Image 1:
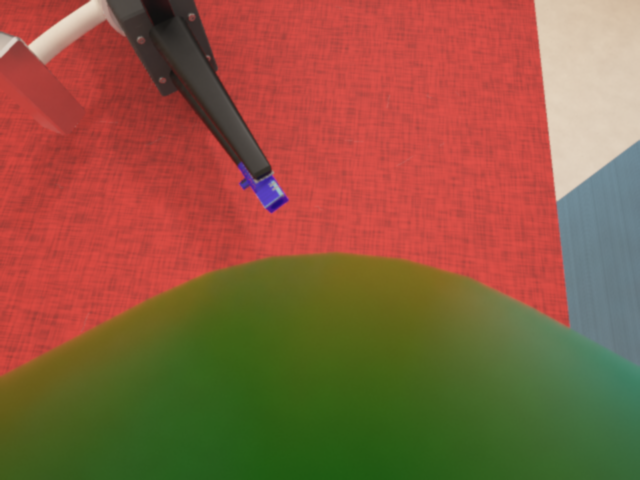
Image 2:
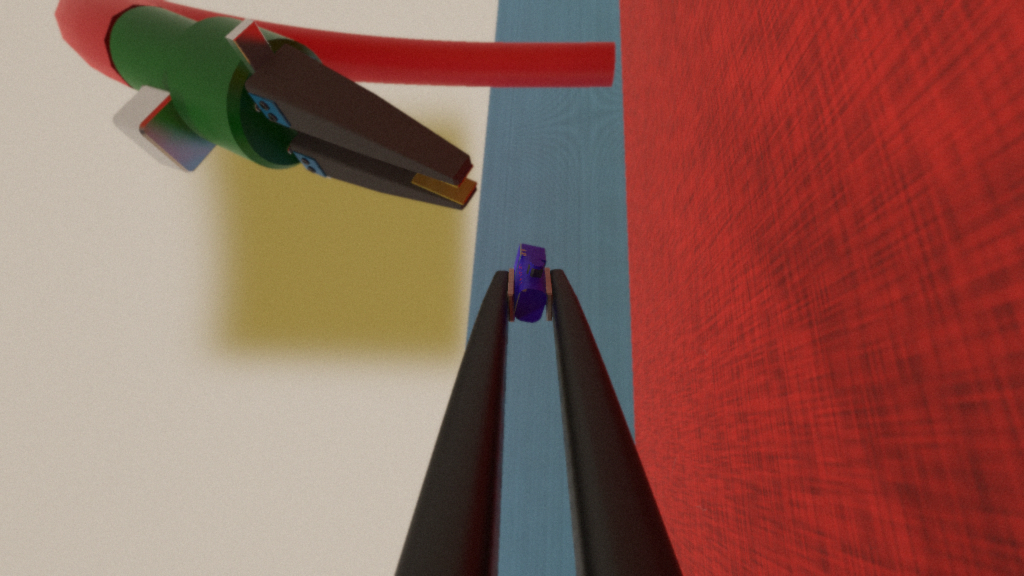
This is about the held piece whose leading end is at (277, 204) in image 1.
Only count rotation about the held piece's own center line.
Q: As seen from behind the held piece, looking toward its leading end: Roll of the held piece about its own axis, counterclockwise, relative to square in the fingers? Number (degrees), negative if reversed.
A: -15
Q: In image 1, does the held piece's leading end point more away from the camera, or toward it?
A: toward
